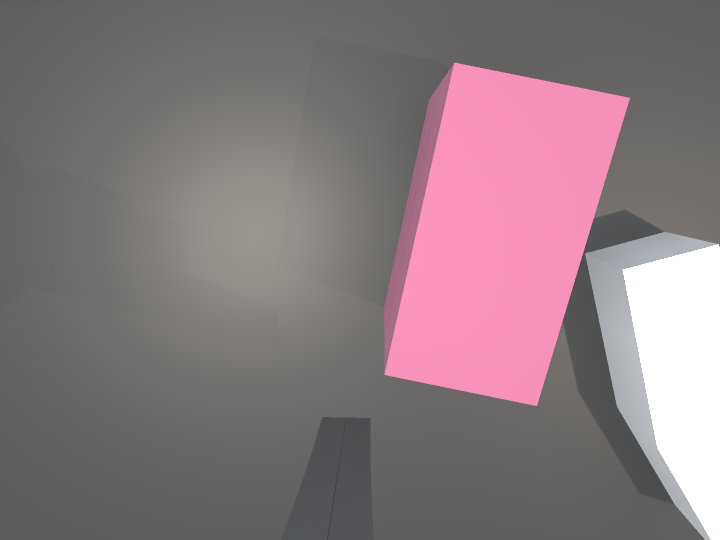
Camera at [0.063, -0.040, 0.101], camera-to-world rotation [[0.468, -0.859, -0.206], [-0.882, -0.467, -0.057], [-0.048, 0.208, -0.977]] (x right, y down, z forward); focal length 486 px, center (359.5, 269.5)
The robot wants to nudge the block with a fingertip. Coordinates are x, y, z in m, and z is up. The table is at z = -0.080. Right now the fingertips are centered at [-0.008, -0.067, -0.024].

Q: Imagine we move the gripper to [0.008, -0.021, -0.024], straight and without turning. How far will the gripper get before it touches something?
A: All the way
